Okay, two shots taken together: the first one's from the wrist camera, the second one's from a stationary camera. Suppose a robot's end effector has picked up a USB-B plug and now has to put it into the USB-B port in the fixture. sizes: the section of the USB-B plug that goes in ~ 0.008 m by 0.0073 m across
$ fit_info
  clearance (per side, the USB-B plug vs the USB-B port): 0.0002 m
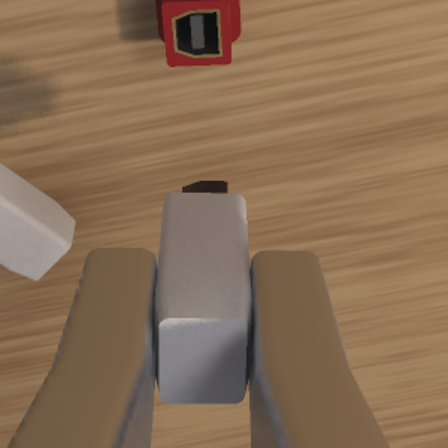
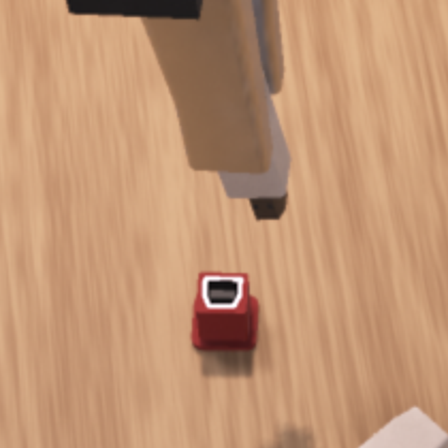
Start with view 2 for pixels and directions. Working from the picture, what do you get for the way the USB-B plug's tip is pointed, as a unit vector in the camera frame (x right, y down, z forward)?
[0.19, 0.51, 0.84]

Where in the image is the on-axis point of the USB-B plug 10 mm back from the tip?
(260, 182)

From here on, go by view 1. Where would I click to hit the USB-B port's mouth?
(197, 34)

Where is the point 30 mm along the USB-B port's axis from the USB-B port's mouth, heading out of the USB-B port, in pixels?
(195, 115)

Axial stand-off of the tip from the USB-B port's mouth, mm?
36 mm

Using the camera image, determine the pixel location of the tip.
(204, 202)

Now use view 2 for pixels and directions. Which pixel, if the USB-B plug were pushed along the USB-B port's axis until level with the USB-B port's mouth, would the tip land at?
(274, 291)

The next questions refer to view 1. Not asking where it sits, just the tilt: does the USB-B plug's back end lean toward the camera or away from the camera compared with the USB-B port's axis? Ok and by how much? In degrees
toward, 9.8°

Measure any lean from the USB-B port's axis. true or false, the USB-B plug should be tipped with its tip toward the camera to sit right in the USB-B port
true

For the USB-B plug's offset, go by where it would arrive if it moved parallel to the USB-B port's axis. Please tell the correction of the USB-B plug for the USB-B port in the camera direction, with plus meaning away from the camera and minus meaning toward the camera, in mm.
-13 mm

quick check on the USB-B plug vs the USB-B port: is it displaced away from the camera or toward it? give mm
away from the camera, 13 mm

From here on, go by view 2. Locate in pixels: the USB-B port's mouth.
(222, 292)

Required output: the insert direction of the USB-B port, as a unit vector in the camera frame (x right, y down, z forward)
[0.02, 0.51, 0.86]

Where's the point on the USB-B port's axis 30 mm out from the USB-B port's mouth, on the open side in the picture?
(215, 223)

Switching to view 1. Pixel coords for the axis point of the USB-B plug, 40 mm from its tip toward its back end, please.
(203, 323)

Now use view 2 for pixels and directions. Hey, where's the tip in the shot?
(269, 208)

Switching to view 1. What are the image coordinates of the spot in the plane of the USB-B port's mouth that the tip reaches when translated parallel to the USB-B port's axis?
(205, 98)

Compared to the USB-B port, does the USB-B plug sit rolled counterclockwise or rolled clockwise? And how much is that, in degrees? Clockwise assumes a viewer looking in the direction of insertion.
clockwise, 4.4°

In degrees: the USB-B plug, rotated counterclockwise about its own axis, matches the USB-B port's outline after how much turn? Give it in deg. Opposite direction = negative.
4.4

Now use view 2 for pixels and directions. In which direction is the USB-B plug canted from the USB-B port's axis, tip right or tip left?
right

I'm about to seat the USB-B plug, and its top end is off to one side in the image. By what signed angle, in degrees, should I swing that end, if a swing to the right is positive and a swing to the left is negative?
9.7°
